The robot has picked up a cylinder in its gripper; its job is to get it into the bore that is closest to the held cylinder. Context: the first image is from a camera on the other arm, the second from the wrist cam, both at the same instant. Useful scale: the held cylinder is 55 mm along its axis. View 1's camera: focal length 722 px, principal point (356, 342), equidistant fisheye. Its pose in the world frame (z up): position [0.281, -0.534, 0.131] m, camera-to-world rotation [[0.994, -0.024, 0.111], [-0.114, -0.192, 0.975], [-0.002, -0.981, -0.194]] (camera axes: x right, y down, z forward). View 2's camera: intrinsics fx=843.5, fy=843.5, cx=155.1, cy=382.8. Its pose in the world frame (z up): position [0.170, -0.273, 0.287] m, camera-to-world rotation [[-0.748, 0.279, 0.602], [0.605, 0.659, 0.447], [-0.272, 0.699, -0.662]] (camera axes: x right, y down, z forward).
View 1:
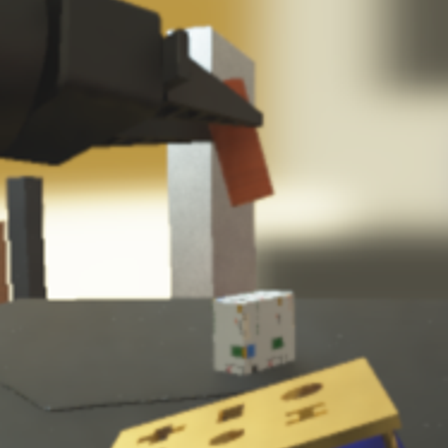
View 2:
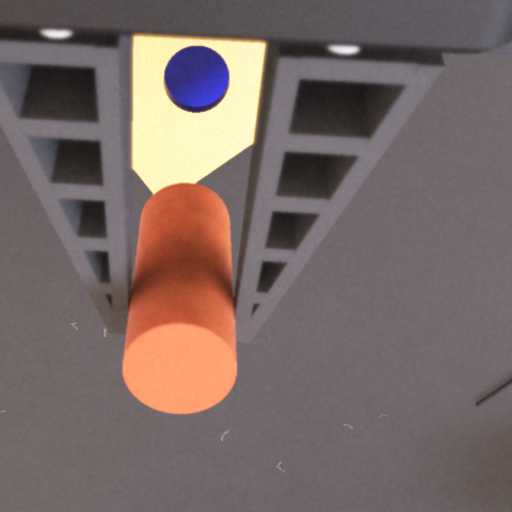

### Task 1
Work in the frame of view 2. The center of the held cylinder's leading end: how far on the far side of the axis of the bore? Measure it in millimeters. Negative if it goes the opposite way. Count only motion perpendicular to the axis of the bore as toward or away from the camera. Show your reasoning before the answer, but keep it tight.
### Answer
View 2: tip at (184, 223), bore at (196, 79)
View 1: tip at (253, 201), bore at (302, 391)
Let g be the gap along the axis, d the offset away from view 2's camera, and s the offset to the right in view 2
s ≈ -0.5 mm
In view 2 it looks 31.1 mm out along the axis: 0.29 g + 0.96 d = 31.1
In view 1 it looks 87.5 mm out along the axis: 0.97 g + 0.19 d + 0.17 s = 87.5
Solving: g = 89.2 mm, d = 5.4 mm
So: 5.4
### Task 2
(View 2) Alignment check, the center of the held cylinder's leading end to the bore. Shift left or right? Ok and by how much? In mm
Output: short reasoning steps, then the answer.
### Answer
Tip at (184, 223), bore at (196, 79)
Gap along the axis ≈ 89.6 mm
Pushed straight in, it lands at (193, 97)
Its miss has a component of 1.5 px left
Scale that way ≈ 3.2 px/mm
Offset = 1.5 / 3.2 = 0.5 mm
So: right, 0.5 mm
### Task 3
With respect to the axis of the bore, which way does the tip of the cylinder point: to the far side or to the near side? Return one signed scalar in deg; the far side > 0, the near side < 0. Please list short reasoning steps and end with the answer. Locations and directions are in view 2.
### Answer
If it were straight, the cylinder would be seen about 26° from end-on
It's seen about 28° from end-on
Its back end leans 28 - 26 = 2° to the far side, so its tip points to the near side
So: -2
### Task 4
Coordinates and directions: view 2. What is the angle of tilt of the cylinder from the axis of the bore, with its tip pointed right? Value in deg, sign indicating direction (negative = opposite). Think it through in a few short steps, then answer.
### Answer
Tip at (184, 223)
50 mm back along its center line: (180, 354)
If it were straight, that would be at (176, 345)
The difference has a component of 4.3 px right
At about 5.47 px/mm, that's 4.3 / 5.47 = 0.8 mm
Its back end leans asin(0.8 / 50) = 1° that way, so its tip points left
So: -1
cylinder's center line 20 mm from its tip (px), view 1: (241, 158)
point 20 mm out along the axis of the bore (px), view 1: (289, 351)
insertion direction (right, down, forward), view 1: [0.27, 0.94, 0.22]
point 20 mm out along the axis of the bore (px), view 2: (195, 100)
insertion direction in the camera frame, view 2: [0.06, -0.60, 0.80]
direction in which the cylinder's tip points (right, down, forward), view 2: [0.05, -0.63, 0.78]
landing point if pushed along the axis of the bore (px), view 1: (309, 387)
